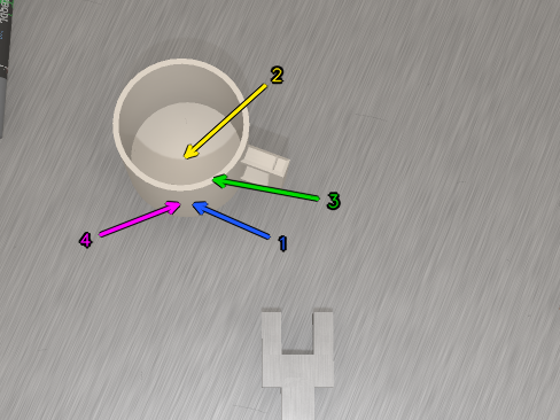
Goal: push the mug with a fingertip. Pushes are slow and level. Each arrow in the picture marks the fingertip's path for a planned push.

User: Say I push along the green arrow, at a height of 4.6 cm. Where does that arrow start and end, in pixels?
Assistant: From (317, 198) to (215, 179)

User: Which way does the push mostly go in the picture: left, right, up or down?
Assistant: left

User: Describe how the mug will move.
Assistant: It slides, and turns clockwise by about 10° (seen from above).
